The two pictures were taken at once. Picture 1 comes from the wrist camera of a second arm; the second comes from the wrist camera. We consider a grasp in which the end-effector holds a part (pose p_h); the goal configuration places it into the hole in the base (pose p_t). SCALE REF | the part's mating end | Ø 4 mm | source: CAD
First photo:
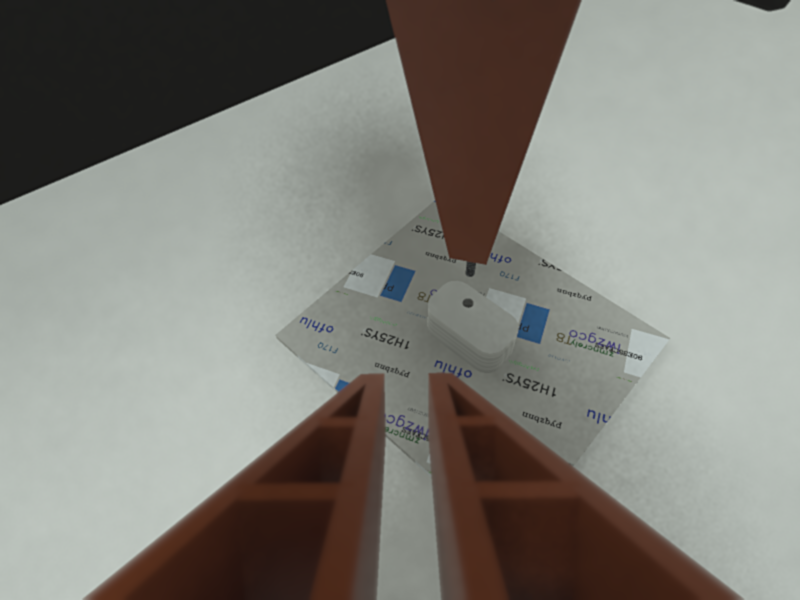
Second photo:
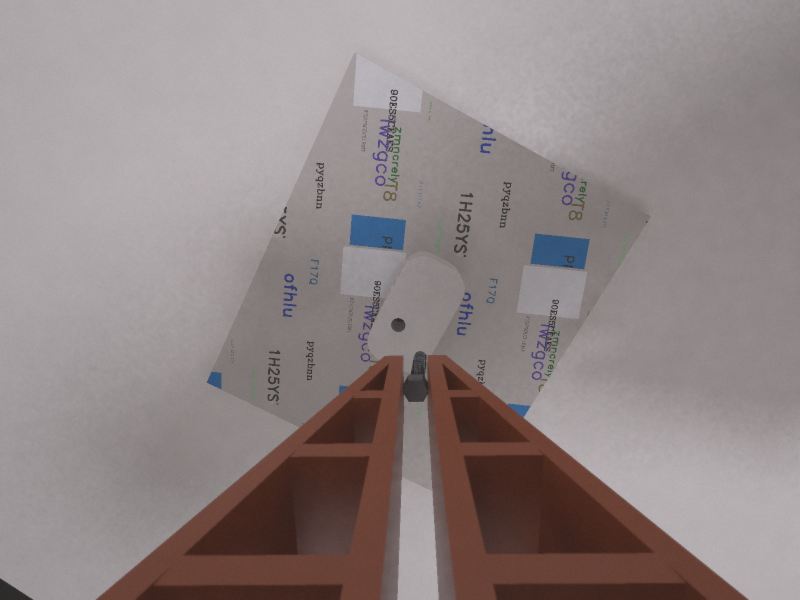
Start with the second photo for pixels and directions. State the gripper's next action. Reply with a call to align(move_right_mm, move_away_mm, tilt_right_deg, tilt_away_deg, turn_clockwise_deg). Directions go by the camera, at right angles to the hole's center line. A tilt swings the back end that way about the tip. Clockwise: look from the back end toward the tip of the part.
align(-8.6, 1.1, 2, 0, 0)
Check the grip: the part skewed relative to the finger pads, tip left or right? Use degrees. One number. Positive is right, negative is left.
3.6
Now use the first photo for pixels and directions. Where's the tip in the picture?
[470, 273]
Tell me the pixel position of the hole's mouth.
[468, 303]
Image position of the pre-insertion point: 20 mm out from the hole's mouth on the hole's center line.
[471, 278]
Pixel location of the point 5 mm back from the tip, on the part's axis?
[470, 266]
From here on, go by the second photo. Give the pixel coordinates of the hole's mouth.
[398, 325]
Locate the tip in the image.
[420, 356]
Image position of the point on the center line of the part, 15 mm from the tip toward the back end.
[417, 376]
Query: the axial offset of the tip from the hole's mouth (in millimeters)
35.5
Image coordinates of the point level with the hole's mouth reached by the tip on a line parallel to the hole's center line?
[421, 324]
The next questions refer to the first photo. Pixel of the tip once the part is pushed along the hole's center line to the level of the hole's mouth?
[464, 317]
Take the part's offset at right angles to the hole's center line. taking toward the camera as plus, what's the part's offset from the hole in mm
+8.7 mm
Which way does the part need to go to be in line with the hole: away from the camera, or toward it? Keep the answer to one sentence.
It needs to go away from the camera.
